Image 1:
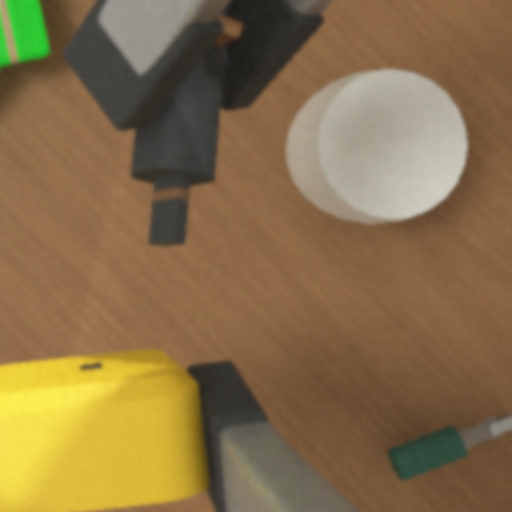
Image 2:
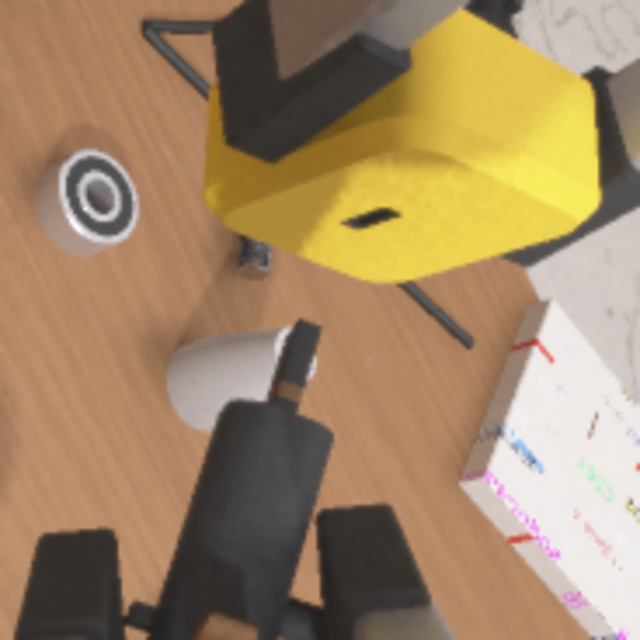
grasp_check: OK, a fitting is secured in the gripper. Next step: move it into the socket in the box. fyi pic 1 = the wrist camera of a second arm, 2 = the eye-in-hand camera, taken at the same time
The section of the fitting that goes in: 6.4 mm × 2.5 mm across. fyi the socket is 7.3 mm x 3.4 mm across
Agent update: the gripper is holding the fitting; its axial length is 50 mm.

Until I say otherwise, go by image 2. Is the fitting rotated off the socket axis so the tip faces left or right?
Right
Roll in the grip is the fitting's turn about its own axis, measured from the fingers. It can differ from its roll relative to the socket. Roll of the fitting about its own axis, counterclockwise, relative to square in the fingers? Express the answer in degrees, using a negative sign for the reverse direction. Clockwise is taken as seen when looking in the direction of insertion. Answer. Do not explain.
-12
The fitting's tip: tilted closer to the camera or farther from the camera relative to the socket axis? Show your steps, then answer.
If it were straight, the fitting would be seen about 72° from end-on
It's seen about 69° from end-on
Its tail end leans 72 - 69 = 3° closer to the camera, so its tip points farther from the camera
Answer: Farther
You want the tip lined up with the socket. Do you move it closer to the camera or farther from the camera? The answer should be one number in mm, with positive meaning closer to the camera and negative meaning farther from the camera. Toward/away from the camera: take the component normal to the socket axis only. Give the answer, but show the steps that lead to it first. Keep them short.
Image 2: tip at [304, 331], socket at [371, 218]
Image 1: tip at [166, 244], socket at [91, 366]
Let g be the gap along the axis, d the offset away from image 2's camera, and s the offset to the right in image 2
s ≈ -6.9 mm
In image 2 it looks 11.4 mm out along the axis: 0.92 g + 0.38 d + 0.01 s = 11.4
In image 1 it looks 13.5 mm across the axis (right is positive): -0.72 d - 0.7 s = 13.5
Solving: g = 17.4 mm, d = -12.0 mm
Answer: -12.0
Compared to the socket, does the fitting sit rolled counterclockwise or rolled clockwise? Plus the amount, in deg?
Counterclockwise, 31°
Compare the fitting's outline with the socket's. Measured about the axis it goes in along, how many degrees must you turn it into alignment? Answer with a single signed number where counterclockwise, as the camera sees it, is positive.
-31 degrees
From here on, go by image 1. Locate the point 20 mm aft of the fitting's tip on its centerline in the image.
[177, 118]
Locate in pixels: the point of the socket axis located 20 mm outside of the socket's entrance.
[76, 237]
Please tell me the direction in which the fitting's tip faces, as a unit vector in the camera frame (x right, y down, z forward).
[-0.10, 0.97, -0.20]
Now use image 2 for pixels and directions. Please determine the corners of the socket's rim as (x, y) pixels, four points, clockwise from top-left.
[337, 222], [384, 205], [405, 214], [357, 230]
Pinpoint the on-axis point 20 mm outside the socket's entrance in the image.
[369, 390]
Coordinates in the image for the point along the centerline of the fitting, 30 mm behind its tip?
[215, 623]
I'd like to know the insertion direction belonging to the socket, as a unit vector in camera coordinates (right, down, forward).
[0.05, -0.92, 0.40]
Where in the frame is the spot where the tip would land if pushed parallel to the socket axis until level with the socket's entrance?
[308, 173]
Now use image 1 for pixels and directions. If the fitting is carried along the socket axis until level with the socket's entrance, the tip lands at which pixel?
[180, 359]
